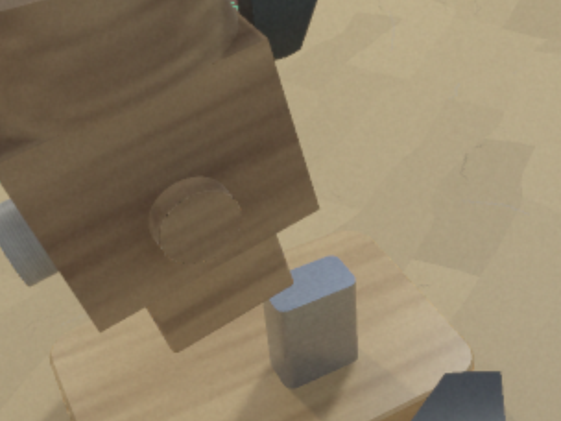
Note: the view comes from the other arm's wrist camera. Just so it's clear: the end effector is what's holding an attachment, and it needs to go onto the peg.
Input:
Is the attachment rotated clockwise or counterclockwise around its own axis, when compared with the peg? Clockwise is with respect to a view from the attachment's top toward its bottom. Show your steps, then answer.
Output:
Across its bottom, its midline runs from (156, 325) to (275, 257)
Matched to the peg, that would run from (155, 324) to (275, 258)
So it's rolled about 2° counterclockwise
Answer: counterclockwise
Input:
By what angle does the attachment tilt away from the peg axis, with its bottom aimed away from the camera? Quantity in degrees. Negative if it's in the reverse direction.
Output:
5
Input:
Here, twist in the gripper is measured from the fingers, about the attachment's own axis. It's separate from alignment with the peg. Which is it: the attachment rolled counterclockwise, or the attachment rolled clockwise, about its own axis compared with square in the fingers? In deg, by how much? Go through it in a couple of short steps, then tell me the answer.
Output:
Across its bottom, its midline runs from (156, 325) to (275, 257)
Square in the fingers, that would run from (156, 326) to (274, 257)
So it's rolled about 1° clockwise
Answer: clockwise, 1 deg
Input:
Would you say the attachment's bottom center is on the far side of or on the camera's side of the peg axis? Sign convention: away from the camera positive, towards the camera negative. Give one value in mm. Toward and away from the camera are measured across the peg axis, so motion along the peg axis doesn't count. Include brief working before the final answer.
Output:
Bottom at (217, 290), peg at (308, 282)
Gap along the axis ≈ 5.8 mm
Pushed straight on, it lands at (221, 317)
Its miss has a component of 22.3 px towards the camera
Scale that way ≈ 4.13 px/mm
Offset = 22.3 / 4.13 = 5.4 mm
Answer: -5.4
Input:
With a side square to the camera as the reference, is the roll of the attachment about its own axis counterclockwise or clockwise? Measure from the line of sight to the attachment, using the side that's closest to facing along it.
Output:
counterclockwise
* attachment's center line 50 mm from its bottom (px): (86, 15)
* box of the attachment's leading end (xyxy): [139, 232, 296, 356]
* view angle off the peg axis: 48 deg
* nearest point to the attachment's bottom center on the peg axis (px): (306, 256)
